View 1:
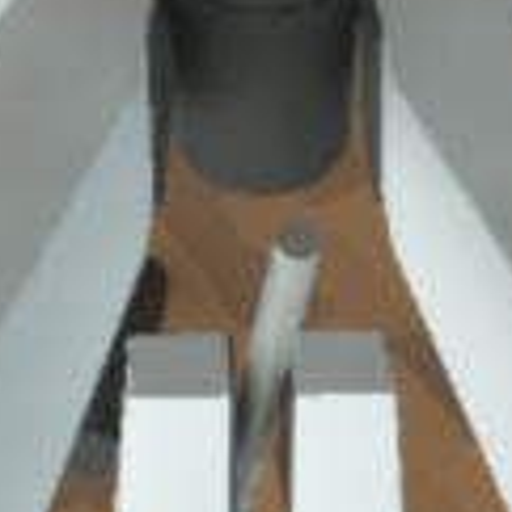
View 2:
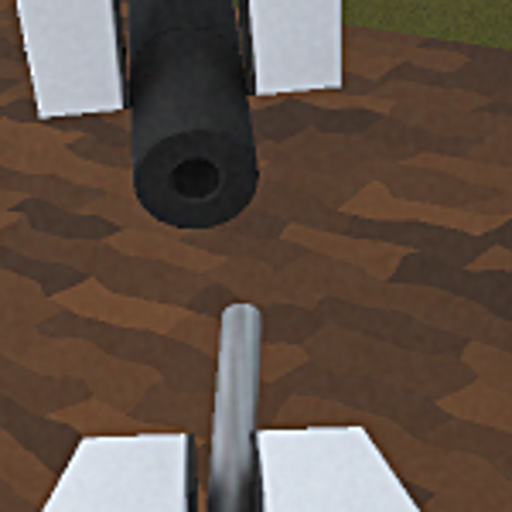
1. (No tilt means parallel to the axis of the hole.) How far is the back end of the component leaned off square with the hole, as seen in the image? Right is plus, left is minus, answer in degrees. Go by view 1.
-7°
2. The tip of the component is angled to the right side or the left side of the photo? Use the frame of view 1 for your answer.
It is angled to the right side.
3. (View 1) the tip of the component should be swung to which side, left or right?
left
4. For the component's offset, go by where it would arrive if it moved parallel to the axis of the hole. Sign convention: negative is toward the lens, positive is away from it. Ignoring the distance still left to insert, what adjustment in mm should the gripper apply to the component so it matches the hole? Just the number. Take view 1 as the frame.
-3.3
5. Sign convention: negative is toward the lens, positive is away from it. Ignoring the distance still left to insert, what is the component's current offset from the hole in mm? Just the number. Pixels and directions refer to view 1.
3.3
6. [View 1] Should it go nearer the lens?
Yes
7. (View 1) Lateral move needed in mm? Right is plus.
-3.4 mm
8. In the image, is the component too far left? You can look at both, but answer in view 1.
No
